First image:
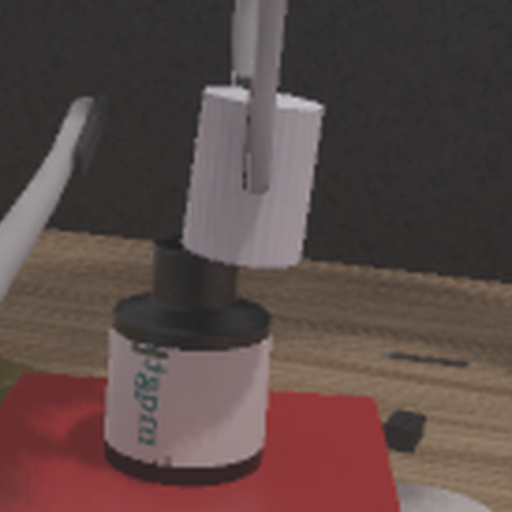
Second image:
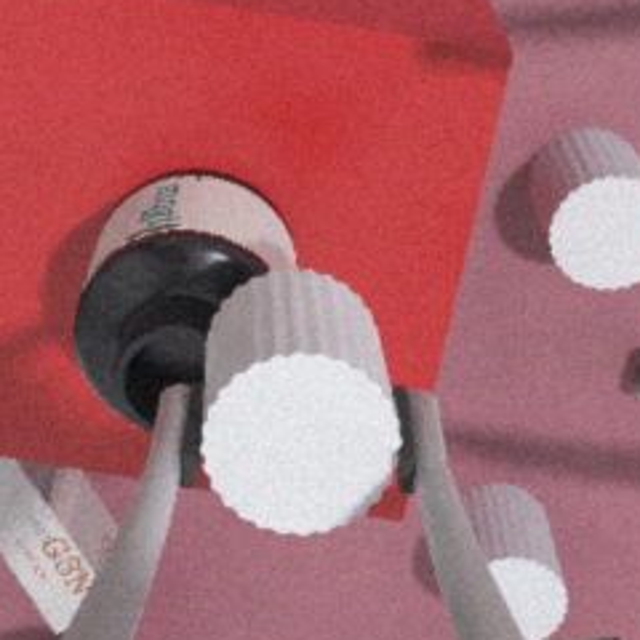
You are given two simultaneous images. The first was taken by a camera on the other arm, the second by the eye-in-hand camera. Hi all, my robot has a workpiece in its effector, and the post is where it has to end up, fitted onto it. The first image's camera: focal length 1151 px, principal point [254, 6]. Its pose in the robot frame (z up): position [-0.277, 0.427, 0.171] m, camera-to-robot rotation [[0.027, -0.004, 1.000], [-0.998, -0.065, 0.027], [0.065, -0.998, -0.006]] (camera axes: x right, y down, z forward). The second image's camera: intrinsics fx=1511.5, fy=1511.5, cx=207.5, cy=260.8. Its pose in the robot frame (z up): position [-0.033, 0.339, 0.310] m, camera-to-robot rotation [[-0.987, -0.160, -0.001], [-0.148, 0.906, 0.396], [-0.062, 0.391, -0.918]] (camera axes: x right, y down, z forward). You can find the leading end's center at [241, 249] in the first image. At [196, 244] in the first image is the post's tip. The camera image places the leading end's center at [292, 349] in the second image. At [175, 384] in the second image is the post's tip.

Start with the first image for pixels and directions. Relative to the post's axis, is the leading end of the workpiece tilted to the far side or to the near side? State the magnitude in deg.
2° to the far side
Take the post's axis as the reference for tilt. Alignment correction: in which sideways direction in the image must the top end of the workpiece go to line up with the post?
Left
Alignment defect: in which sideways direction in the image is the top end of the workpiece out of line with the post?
Right
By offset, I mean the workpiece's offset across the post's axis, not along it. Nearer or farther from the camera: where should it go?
farther
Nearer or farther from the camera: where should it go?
farther
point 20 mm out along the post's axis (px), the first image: [203, 151]
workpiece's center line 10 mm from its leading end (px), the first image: [248, 200]
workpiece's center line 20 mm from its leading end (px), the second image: [297, 408]
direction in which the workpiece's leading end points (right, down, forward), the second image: [0.02, -0.32, 0.95]
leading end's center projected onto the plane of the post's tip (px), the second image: [293, 340]
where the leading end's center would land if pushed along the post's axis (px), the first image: [240, 264]
